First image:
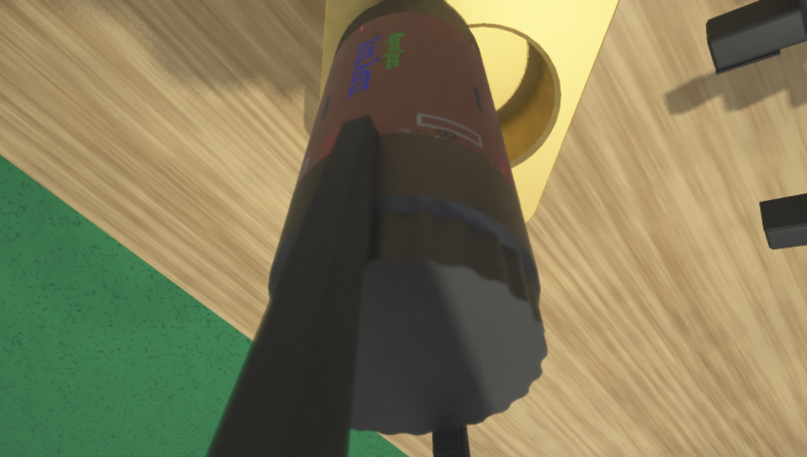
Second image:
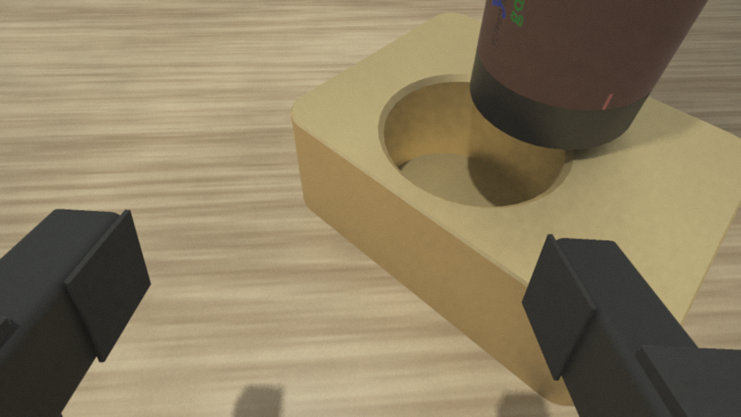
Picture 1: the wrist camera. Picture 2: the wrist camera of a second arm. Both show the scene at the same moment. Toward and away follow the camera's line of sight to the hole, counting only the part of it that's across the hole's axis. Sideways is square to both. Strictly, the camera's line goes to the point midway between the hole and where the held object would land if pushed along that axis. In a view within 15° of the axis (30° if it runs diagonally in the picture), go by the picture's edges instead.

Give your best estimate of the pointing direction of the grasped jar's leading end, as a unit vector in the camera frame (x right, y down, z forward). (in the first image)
[0.01, -0.64, 0.77]
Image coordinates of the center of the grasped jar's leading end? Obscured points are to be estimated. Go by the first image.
[407, 72]
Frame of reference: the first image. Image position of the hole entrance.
[477, 107]
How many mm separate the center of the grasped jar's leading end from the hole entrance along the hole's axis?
3.4 mm
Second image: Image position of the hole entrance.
[474, 131]
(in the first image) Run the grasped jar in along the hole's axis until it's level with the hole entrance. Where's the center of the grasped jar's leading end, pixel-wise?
[408, 69]
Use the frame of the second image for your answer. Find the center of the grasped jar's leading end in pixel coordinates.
[548, 97]
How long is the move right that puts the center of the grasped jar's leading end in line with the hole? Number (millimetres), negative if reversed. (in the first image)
25.8
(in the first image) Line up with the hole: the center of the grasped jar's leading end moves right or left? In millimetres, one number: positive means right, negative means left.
25.8
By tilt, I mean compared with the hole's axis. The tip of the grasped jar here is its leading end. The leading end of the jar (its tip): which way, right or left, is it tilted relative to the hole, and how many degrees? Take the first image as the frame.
Left, 2°
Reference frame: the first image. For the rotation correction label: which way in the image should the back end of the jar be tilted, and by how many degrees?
Left, 2°
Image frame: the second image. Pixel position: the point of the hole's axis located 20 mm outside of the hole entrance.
[489, 80]
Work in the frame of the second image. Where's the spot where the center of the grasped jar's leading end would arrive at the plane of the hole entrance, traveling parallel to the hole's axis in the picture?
[544, 105]
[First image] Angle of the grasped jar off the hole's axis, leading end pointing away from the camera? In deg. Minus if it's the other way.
-2
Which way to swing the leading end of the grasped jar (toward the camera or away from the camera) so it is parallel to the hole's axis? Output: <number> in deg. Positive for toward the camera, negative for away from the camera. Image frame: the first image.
-2
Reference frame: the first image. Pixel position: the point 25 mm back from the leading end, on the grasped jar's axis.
[407, 103]
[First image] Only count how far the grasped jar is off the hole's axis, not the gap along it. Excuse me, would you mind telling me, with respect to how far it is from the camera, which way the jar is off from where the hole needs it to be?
Too near the camera
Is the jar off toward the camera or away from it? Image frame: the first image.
toward
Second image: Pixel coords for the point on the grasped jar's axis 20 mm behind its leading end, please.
[568, 44]
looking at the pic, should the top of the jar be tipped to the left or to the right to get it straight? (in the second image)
right
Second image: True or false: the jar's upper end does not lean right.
true
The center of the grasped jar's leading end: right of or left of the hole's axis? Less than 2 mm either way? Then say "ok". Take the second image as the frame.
right
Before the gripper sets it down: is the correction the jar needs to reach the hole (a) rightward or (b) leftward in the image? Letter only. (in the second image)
b
